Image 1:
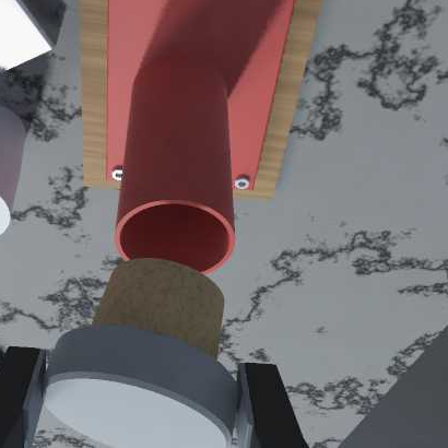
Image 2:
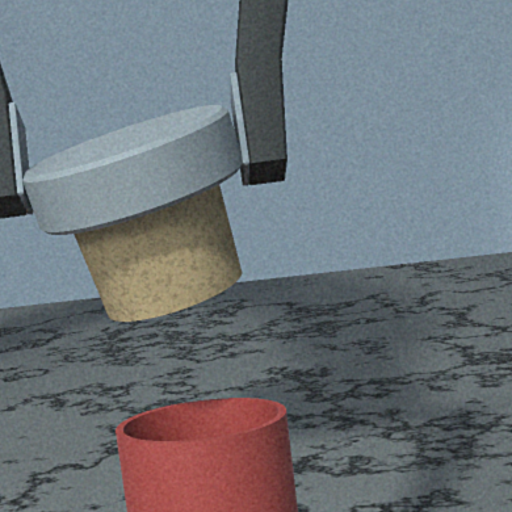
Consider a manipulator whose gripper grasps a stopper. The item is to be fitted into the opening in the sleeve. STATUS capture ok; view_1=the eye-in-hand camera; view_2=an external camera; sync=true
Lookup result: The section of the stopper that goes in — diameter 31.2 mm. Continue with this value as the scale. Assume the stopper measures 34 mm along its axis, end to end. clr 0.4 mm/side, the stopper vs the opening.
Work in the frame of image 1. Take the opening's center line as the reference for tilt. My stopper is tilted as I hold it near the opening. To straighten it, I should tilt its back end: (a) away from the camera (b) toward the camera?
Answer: b

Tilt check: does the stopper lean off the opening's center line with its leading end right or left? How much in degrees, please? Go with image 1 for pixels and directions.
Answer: 11.0° right

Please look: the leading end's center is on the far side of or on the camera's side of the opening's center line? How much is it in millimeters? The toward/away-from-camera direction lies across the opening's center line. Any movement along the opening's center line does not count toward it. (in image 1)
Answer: 10.2 mm to the camera's side

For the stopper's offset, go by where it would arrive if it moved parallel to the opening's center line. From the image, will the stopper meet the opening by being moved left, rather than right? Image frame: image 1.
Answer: No

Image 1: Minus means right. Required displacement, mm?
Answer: -1.6 mm
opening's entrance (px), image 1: (174, 241)
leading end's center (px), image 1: (166, 291)
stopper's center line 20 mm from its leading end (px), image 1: (147, 365)
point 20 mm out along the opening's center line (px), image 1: (172, 299)
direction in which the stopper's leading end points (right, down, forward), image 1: [0.24, -0.73, 0.64]
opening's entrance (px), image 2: (200, 419)
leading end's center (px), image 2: (174, 293)
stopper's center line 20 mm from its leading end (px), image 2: (144, 202)
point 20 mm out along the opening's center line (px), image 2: (188, 323)
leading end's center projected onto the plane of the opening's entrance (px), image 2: (189, 409)
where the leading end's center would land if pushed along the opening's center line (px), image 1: (169, 217)

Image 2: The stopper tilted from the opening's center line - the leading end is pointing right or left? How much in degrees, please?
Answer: 10.8° right
